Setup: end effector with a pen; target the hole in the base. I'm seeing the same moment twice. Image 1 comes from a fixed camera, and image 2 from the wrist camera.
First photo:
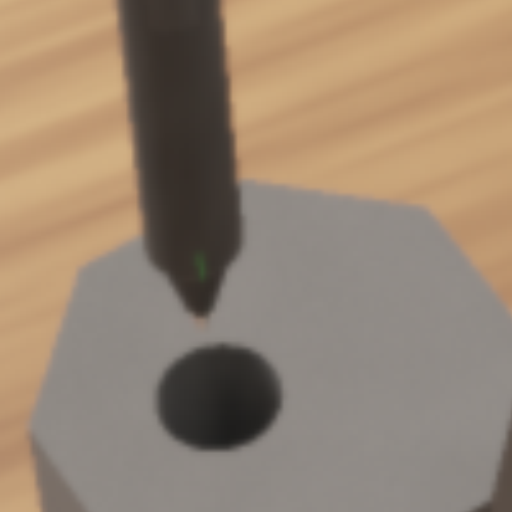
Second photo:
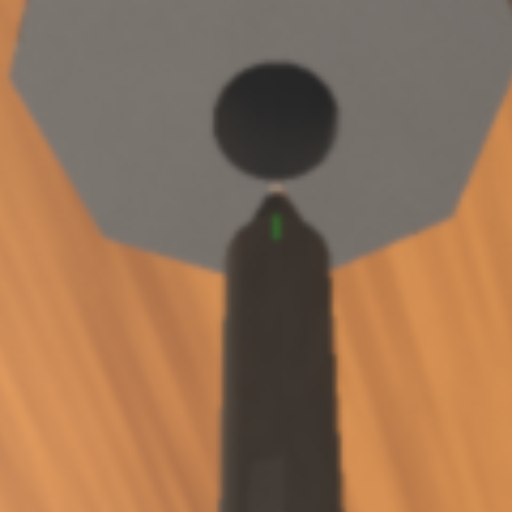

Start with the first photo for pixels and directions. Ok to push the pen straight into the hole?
Yes. It's lined up and straight, so guide it straight in.
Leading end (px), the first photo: (202, 326)
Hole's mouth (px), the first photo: (219, 397)
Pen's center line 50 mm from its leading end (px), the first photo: (172, 31)
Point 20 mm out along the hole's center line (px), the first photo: (207, 287)
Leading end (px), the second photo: (276, 188)
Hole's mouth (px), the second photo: (276, 122)
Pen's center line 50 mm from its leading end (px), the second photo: (280, 465)
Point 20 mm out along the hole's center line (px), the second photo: (277, 211)
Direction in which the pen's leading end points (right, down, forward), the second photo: [0.00, -0.63, 0.77]
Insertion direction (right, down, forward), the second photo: [0.00, -0.64, 0.77]
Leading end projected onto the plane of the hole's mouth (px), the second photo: (275, 130)
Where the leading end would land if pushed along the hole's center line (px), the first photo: (210, 398)
